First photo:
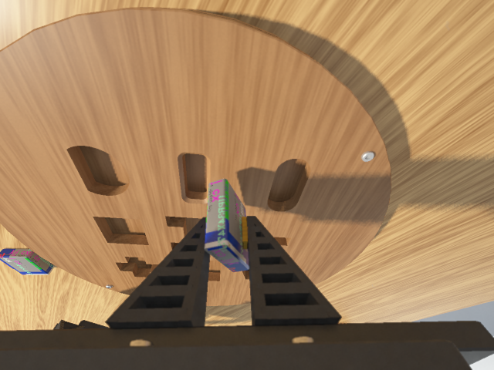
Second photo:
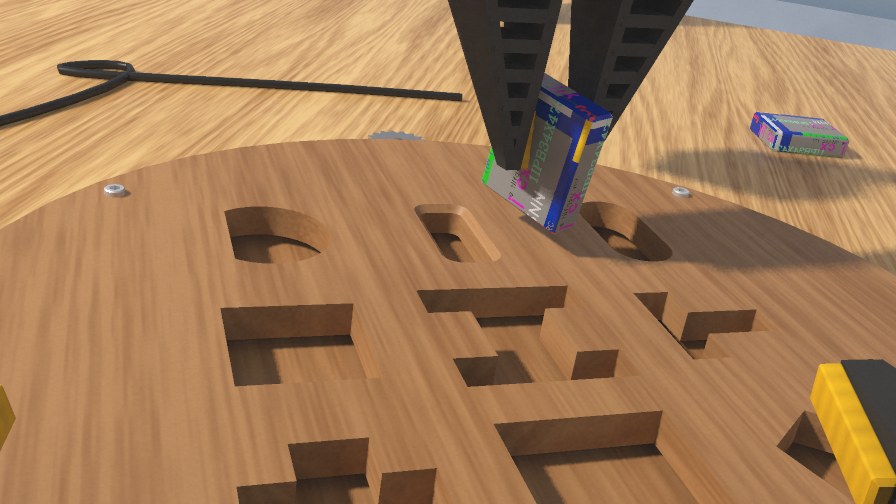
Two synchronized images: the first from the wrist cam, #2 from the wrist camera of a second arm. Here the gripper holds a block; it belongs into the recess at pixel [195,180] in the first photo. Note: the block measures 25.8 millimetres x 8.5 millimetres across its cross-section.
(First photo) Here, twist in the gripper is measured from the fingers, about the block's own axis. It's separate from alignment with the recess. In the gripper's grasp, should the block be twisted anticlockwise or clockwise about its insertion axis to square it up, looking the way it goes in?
Clockwise
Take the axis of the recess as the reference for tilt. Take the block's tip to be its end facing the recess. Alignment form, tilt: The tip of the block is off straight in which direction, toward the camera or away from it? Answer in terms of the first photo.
The tip is off straight by 8° toward the camera.
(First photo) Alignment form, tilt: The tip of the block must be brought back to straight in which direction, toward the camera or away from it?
The tip must be brought back 8° away from the camera.
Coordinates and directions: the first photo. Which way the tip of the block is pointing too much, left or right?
It points too much to the left.
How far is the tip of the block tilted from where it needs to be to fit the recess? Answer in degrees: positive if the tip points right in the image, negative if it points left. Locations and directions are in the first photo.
-4°
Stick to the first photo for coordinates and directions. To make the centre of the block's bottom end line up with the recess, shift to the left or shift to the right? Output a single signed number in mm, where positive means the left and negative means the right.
+17
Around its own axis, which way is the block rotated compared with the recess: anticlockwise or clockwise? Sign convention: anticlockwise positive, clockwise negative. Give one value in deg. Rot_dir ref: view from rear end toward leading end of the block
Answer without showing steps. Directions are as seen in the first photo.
+27
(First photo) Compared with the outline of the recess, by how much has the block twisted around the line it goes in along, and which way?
Anticlockwise, 27°.
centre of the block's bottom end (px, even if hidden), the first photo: (228, 196)
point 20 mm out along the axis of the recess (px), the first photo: (187, 211)
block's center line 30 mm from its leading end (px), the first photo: (229, 259)
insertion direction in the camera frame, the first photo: [0.00, -0.67, 0.74]
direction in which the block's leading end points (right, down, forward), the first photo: [-0.04, -0.77, 0.63]
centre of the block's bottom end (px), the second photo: (526, 205)
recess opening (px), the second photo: (456, 231)
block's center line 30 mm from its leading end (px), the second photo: (561, 94)
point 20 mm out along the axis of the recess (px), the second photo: (467, 155)
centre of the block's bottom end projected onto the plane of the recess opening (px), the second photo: (521, 233)
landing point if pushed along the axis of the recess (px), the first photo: (229, 185)
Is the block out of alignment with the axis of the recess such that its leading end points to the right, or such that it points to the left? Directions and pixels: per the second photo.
left
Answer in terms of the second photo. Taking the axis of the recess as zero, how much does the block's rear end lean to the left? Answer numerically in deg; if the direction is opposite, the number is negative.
-6
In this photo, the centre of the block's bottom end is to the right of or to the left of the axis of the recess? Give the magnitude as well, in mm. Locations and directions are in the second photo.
right, 16 mm
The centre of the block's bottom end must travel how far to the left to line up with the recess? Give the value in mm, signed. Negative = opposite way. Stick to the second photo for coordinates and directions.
+16
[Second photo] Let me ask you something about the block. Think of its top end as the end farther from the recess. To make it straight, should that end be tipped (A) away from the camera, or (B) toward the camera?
A
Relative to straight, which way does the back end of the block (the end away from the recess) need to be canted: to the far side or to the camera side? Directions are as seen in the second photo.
Far side
